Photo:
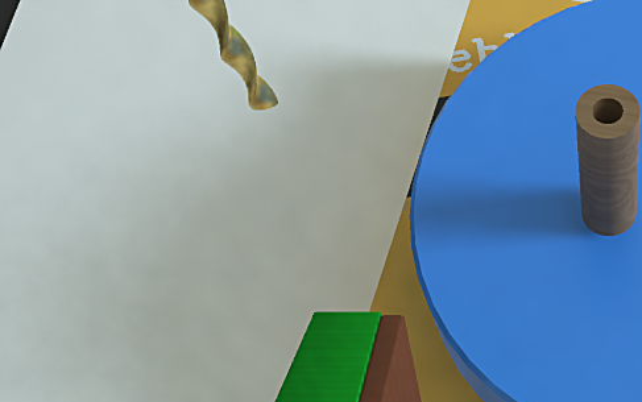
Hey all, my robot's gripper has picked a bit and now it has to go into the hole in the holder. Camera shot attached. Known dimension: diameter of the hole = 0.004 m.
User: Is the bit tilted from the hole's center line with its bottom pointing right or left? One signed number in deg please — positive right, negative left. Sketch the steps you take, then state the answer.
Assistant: Bottom at (264, 104)
10 mm back along its center line: (234, 51)
If it were straight, that would be at (236, 51)
The difference has a component of 1.6 px left
At about 8.75 px/mm, that's 1.6 / 8.75 = 0.2 mm
Its top leans asin(0.2 / 10) = 1° that way, so its bottom points right
Answer: +1
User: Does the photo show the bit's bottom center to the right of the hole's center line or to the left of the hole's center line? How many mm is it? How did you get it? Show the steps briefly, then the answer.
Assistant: Bottom at (264, 104), hole at (607, 110)
Gap along the axis ≈ 2.0 mm
Pushed straight in, it lands at (269, 114)
Its miss has a component of 327.4 px left
Scale that way ≈ 7.82 px/mm
Offset = 327.4 / 7.82 = 41.9 mm
Answer: Left, 41.9 mm
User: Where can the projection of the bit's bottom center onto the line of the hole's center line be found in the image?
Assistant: (607, 101)
